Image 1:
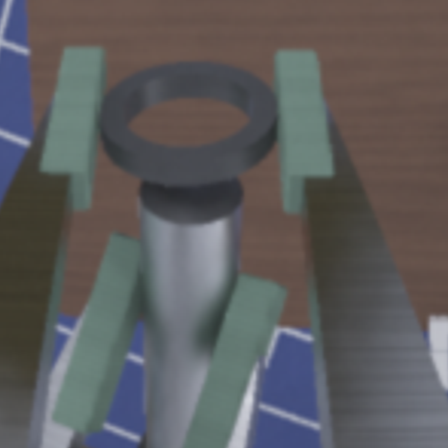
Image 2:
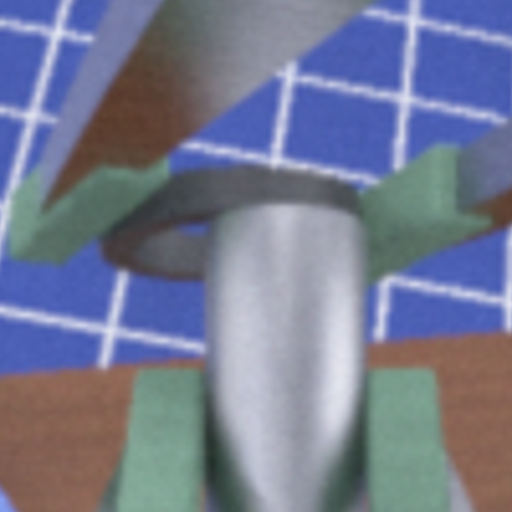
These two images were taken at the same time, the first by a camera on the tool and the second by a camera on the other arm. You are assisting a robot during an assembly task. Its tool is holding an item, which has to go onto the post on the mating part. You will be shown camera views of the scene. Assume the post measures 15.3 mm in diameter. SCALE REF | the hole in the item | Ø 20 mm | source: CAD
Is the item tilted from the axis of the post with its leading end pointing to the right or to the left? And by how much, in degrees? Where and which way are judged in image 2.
3° right

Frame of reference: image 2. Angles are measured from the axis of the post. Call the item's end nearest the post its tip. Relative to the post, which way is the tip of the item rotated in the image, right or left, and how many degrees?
Right, 3 degrees

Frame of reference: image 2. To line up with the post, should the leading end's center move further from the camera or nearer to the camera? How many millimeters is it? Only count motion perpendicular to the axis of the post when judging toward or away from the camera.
12 mm nearer

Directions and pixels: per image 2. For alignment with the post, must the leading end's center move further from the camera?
No
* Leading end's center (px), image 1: [189, 132]
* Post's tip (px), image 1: [191, 191]
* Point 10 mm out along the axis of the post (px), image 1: [191, 135]
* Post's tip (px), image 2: [285, 227]
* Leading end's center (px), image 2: [231, 249]
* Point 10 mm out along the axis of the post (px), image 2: [285, 130]
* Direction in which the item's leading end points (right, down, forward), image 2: [0.06, 0.99, -0.16]
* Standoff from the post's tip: 1 mm
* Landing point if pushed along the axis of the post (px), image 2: [231, 259]
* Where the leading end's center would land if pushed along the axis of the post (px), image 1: [189, 138]

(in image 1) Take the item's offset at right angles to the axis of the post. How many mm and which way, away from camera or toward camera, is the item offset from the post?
13 mm away from the camera.

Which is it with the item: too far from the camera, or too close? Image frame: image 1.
Too far from the camera, 13 mm.
